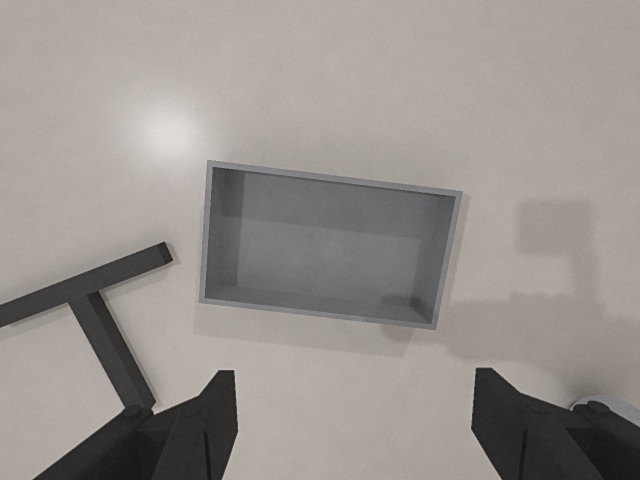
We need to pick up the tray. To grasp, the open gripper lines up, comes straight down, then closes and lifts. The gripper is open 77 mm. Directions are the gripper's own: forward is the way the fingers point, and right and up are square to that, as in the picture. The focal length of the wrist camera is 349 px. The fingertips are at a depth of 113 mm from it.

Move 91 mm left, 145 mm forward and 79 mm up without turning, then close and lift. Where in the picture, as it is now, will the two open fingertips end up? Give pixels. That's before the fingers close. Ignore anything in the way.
[148, 165] and [259, 164]

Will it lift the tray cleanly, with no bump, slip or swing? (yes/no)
no

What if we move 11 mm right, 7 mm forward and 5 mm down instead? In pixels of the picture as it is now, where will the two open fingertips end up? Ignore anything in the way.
[272, 400] and [494, 398]

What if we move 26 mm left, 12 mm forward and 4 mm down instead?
[172, 391] and [385, 389]
